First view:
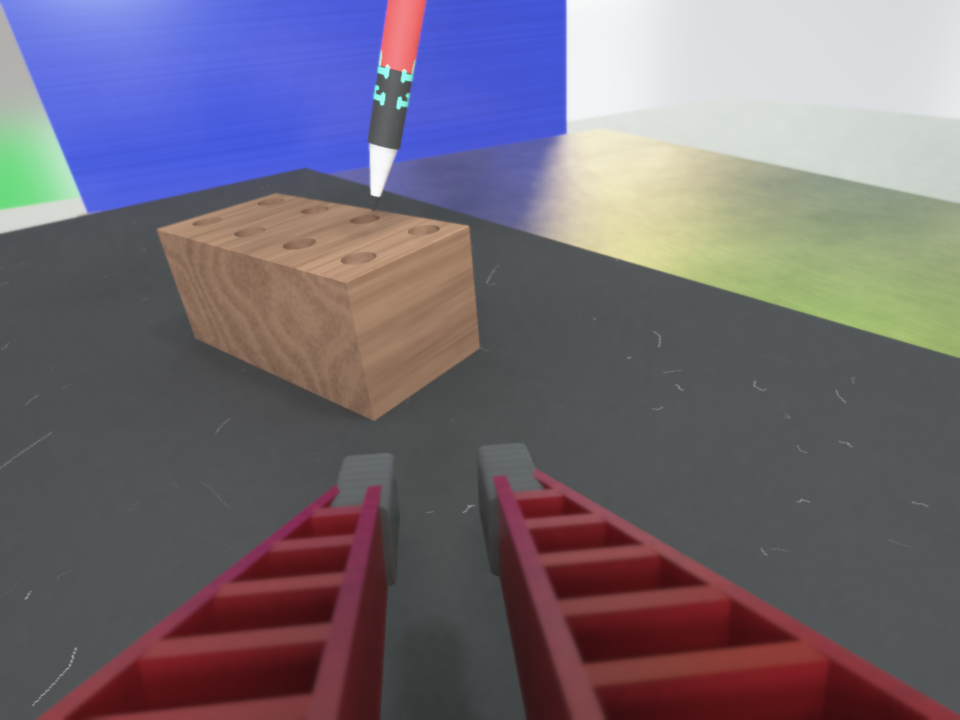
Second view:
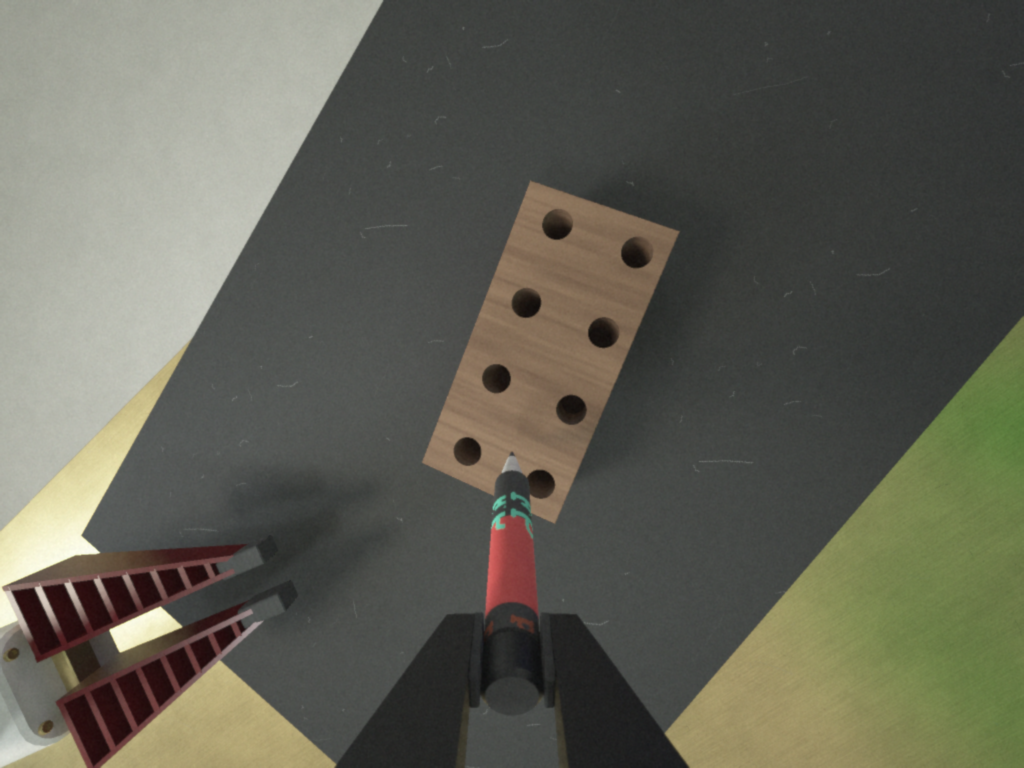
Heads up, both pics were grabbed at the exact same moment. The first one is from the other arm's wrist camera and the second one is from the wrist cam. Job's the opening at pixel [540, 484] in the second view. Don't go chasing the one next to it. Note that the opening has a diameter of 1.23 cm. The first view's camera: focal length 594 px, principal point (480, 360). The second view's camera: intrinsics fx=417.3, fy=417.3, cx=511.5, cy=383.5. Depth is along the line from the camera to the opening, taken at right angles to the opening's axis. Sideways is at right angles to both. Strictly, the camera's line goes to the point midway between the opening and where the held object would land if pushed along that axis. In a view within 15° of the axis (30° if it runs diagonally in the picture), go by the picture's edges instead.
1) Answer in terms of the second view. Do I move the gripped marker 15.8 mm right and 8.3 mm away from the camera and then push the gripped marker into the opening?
Not yet. Tilt the gripped marker's tail end 16 degrees left and 10 degrees towards the camera, pivoting on its leading end. Then make that move, and slide it straight in.
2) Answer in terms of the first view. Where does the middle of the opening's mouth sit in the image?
(423, 230)
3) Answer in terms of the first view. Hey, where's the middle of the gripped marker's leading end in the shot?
(373, 210)
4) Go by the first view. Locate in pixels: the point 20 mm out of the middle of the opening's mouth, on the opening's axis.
(417, 176)
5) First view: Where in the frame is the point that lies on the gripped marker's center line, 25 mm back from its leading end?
(384, 140)
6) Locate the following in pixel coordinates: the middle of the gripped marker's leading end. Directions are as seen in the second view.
(512, 452)
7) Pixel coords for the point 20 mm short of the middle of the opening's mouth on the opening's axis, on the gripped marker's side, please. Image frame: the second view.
(534, 499)
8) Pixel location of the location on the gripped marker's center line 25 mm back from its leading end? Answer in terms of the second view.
(512, 487)
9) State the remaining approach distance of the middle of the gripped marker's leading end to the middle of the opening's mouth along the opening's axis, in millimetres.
10.4 mm
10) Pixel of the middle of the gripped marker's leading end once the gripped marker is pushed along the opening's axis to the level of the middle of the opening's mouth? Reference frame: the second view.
(516, 447)
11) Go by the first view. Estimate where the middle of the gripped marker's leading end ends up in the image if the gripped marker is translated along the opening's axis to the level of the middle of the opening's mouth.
(377, 238)
